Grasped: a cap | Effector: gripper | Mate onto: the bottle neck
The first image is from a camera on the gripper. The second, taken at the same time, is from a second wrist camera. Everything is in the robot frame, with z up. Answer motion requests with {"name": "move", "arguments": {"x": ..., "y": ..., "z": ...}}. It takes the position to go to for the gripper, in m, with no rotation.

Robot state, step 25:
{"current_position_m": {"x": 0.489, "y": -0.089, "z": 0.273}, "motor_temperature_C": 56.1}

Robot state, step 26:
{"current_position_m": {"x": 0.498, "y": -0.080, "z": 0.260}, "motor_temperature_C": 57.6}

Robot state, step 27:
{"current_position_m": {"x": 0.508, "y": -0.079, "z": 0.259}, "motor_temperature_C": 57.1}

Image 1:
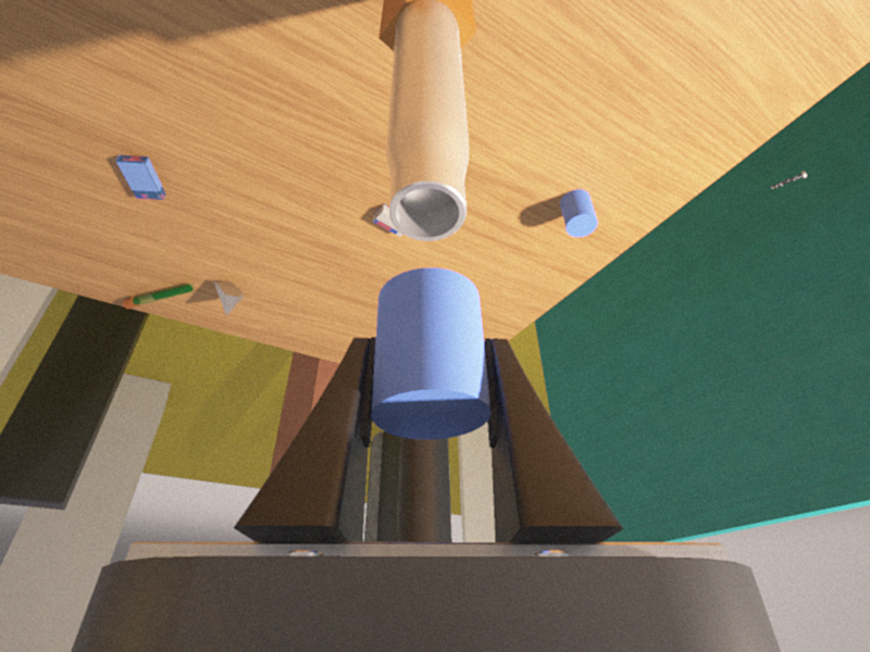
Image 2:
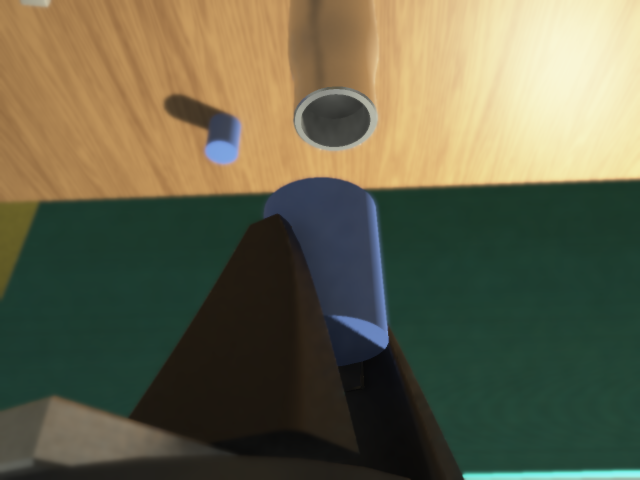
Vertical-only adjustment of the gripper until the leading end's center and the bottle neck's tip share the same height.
{"name": "move", "arguments": {"x": 0.508, "y": -0.079, "z": 0.232}}

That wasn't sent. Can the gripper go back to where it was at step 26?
{"name": "move", "arguments": {"x": 0.498, "y": -0.080, "z": 0.260}}

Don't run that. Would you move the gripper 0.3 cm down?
{"name": "move", "arguments": {"x": 0.508, "y": -0.079, "z": 0.256}}
